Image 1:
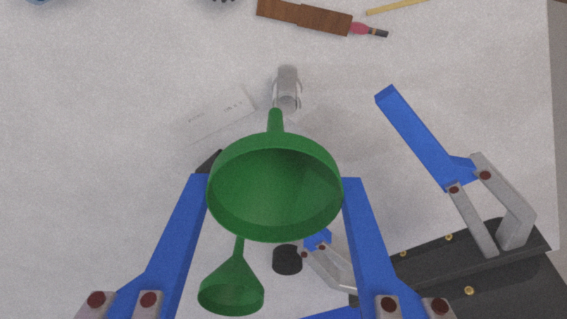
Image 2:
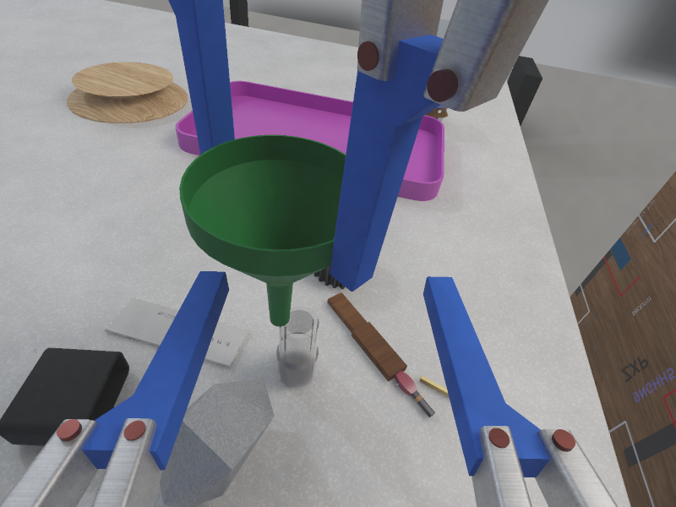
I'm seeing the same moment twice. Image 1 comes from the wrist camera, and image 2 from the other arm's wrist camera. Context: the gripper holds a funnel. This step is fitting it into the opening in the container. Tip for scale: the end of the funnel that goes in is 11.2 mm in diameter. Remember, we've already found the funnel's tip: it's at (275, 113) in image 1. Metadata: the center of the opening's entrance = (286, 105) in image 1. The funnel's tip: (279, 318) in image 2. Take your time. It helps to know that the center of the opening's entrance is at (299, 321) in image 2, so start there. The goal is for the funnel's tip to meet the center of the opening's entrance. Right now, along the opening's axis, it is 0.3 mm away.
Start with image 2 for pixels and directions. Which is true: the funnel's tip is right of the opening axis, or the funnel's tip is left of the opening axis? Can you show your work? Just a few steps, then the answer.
Leading end at (279, 318), opening at (299, 321)
Gap along the axis ≈ 0.3 mm
Pushed straight in, it lands at (279, 318)
Its miss has a component of 19.6 px left
Scale that way ≈ 2.19 px/mm
Offset = 19.6 / 2.19 = 8.9 mm
Answer: left
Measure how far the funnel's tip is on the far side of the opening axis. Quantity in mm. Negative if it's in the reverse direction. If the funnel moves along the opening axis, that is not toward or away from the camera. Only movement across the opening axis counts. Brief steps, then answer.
Image 2: leading end at (279, 318), opening at (299, 321)
Image 1: leading end at (275, 113), opening at (286, 105)
Let g be the gap along the axis, d the offset away from image 2's camera, and s the offset to the right in image 2
s ≈ -8.9 mm
In image 2 it looks 1.2 mm out along the axis: 0.58 g + 0.81 d + 0.04 s = 1.2
In image 1 it looks 5.1 mm out along the axis: 0.45 g - 0.6 d - 0.66 s = 5.1
Solving: g = 0.4 mm, d = 1.6 mm
Answer: 1.6
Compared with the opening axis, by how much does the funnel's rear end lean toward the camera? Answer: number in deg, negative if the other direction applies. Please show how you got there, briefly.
If it were straight, the funnel would be seen about 36° from end-on
It's seen about 34° from end-on
Its rear end leans 36 - 34 = 2° toward the camera, so its leading end points away from the camera
Answer: 2
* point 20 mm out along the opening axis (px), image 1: (286, 121)
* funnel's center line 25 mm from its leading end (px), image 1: (275, 135)
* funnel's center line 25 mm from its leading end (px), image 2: (279, 284)
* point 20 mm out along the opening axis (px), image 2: (300, 293)
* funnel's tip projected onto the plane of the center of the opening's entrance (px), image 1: (275, 113)
